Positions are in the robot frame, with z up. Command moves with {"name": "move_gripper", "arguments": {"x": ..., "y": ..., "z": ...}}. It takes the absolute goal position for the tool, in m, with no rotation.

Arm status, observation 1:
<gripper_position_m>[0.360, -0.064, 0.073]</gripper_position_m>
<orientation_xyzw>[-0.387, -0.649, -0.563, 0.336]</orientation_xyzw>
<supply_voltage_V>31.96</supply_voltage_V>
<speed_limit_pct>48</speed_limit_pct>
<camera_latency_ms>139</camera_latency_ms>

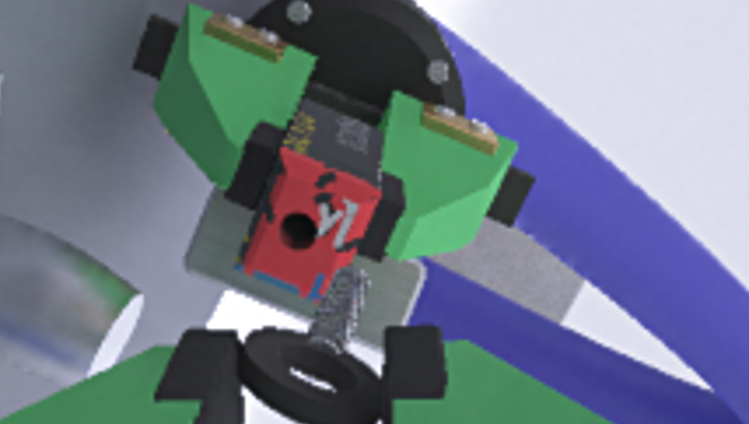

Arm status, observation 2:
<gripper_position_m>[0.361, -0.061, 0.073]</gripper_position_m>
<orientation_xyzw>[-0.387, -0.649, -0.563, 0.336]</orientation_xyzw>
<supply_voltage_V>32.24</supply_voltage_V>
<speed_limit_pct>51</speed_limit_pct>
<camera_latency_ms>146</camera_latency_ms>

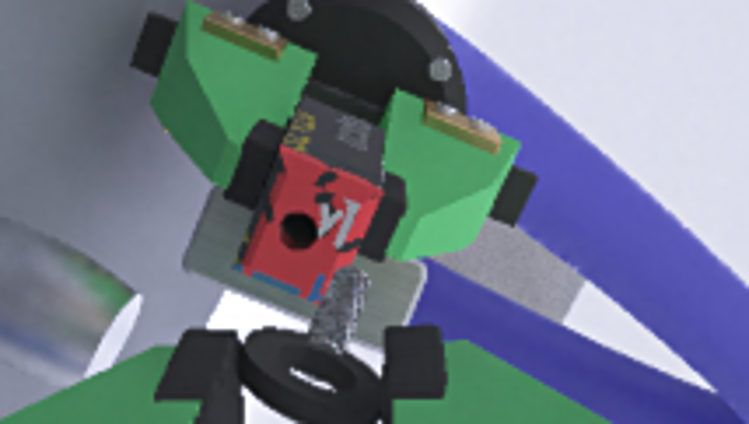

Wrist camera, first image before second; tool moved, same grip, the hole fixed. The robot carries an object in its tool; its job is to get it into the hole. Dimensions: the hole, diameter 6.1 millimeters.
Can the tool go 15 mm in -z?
{"name": "move_gripper", "arguments": {"x": 0.361, "y": -0.061, "z": 0.058}}
